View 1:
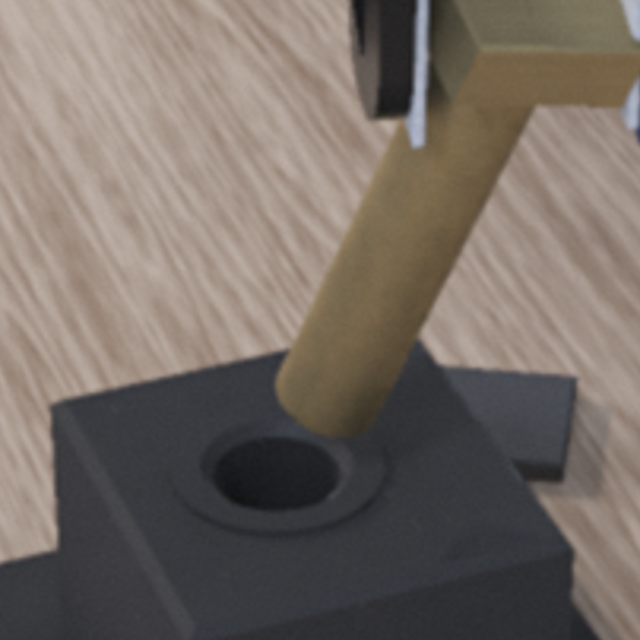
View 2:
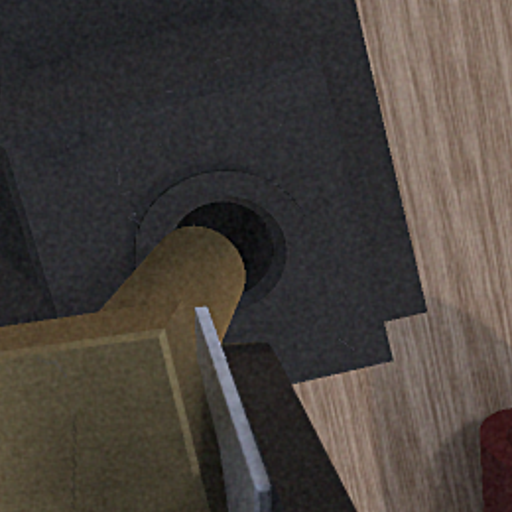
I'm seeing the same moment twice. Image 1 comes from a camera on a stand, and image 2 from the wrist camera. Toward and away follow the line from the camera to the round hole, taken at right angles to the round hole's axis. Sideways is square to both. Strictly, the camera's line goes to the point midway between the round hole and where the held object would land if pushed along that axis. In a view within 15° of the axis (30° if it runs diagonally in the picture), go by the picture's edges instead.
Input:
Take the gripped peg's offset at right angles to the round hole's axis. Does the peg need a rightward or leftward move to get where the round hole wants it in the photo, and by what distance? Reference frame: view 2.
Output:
Rightward, 4.5 mm
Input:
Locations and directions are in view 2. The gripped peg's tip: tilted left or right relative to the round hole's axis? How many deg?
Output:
right, 12°
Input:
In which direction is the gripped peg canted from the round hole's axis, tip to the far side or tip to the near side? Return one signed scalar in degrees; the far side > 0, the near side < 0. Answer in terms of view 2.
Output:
18
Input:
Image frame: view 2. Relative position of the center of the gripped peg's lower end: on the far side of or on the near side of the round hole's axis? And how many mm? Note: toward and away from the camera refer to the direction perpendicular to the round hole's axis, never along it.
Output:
near side, 4.8 mm
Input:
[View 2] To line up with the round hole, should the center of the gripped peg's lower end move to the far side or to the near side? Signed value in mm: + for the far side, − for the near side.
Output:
4.8
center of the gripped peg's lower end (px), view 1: [322, 406]
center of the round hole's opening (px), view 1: [276, 464]
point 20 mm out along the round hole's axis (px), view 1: [275, 344]
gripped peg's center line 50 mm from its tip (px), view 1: [453, 141]
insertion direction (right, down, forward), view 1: [-0.01, 0.80, 0.60]
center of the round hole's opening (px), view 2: [223, 254]
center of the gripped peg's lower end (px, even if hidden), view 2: [199, 269]
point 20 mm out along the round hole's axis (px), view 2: [248, 314]
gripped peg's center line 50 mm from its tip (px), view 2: [130, 379]
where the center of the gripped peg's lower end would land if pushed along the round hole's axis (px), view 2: [187, 238]
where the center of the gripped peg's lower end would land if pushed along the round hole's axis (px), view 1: [322, 474]
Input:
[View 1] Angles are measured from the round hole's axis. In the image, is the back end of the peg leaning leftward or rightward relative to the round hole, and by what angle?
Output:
Rightward, 19°
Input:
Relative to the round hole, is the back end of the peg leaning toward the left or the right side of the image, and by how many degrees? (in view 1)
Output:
Toward the right side, 19 degrees
